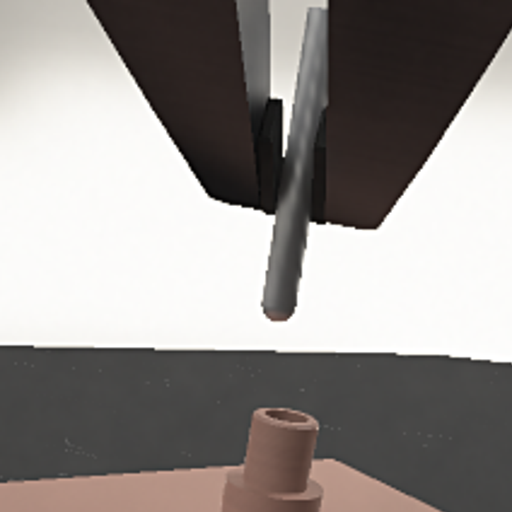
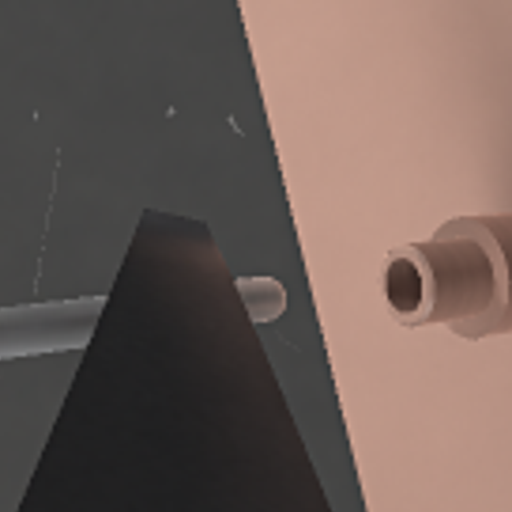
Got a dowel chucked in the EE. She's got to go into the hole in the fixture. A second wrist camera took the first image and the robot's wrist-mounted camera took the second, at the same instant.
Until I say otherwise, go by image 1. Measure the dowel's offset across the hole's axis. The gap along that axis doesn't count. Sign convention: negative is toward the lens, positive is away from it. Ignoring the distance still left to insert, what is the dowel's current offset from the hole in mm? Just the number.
6.2
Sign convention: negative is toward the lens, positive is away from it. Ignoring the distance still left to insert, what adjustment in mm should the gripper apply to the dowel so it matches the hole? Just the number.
-6.2
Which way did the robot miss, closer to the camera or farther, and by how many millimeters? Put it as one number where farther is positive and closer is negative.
+6.2 mm
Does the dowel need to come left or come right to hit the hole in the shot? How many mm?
Right, 3.1 mm
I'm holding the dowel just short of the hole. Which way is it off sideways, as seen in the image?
Left.
